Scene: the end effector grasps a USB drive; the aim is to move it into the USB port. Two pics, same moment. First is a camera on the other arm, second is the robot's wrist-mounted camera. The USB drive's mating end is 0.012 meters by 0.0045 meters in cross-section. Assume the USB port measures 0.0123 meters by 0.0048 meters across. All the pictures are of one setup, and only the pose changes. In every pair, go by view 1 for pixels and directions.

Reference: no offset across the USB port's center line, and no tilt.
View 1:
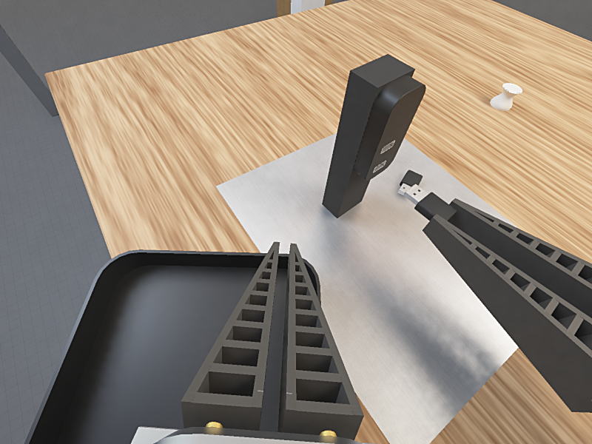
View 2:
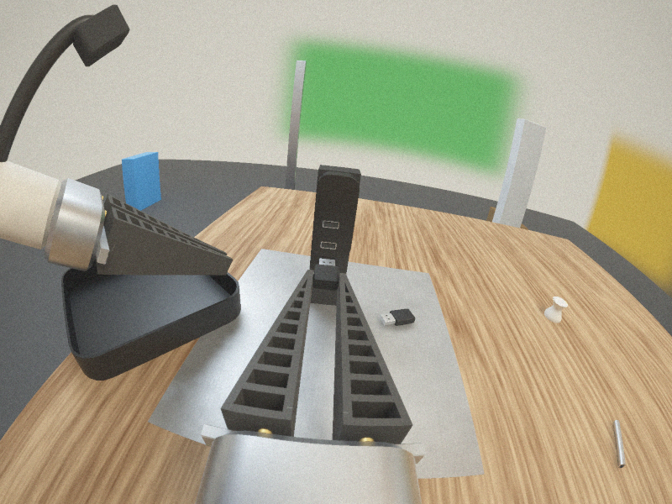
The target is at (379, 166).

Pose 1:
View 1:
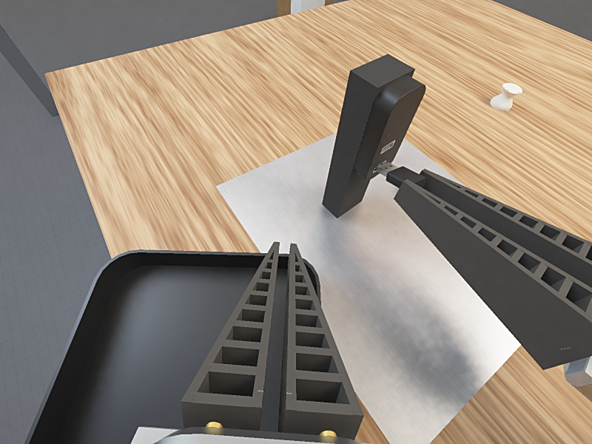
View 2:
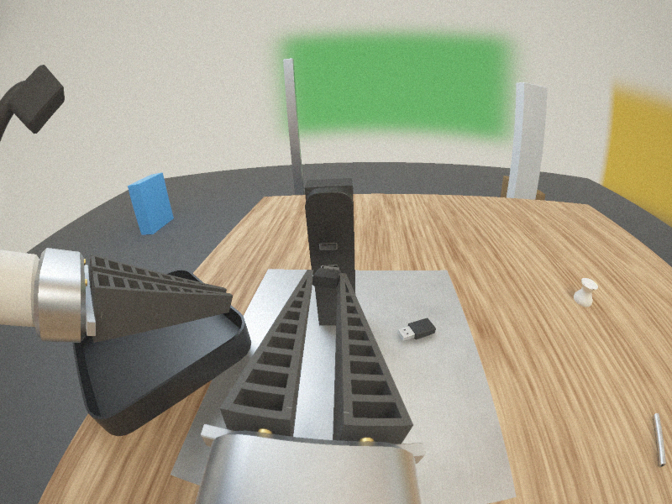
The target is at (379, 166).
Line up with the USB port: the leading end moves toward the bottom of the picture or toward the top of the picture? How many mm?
1.1 mm down
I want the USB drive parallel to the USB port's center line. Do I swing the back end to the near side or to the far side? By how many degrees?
17 deg to the far side
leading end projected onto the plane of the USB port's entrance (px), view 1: (381, 165)
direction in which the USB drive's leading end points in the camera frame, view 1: [-0.52, -0.53, 0.67]

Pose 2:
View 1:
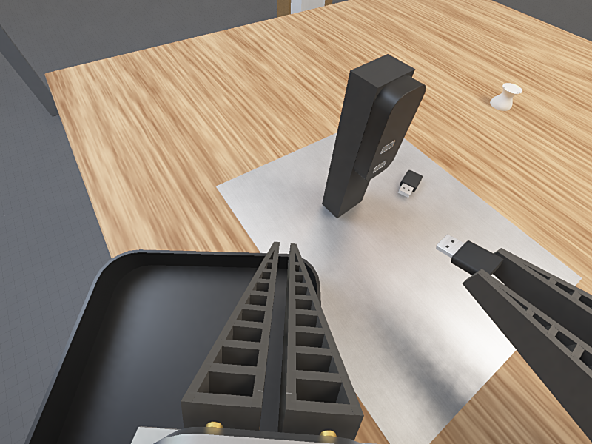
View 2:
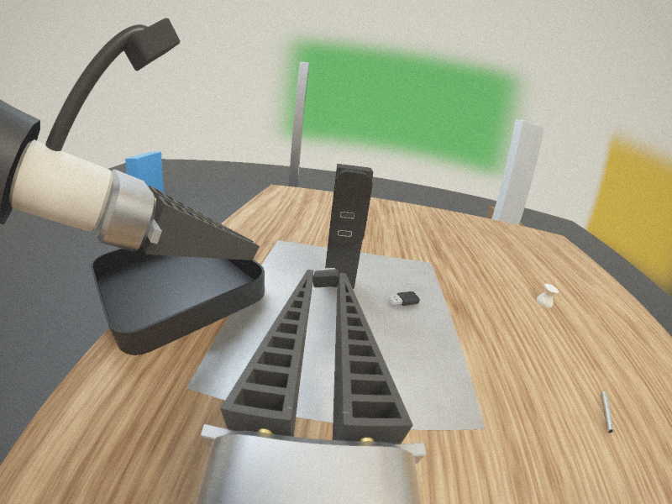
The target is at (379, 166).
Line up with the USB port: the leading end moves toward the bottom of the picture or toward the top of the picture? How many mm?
13.6 mm up
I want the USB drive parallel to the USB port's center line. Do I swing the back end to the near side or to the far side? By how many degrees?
14 deg to the far side
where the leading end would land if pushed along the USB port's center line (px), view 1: (365, 178)
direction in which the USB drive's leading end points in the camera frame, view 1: [-0.59, -0.48, 0.65]
